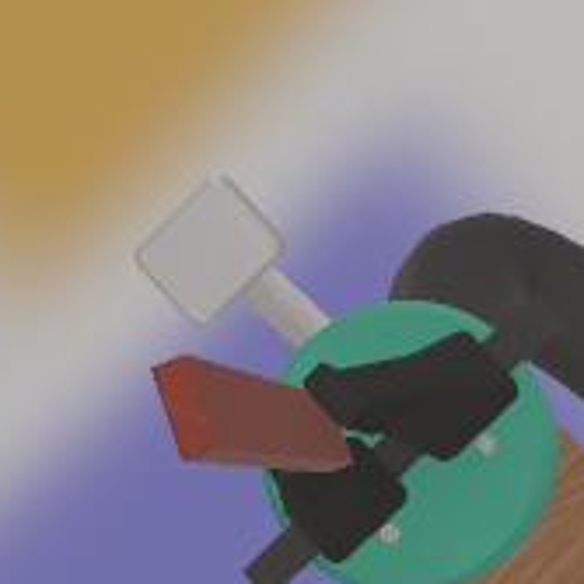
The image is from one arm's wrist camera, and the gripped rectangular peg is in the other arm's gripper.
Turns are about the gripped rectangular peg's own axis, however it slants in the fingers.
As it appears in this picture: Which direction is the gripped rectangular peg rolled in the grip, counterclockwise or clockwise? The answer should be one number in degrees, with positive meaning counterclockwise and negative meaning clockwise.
-23

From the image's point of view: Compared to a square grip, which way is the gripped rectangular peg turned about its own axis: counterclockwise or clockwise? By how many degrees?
clockwise, 23 deg

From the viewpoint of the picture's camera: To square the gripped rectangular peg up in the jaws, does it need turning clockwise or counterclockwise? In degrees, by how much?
counterclockwise, 23 deg
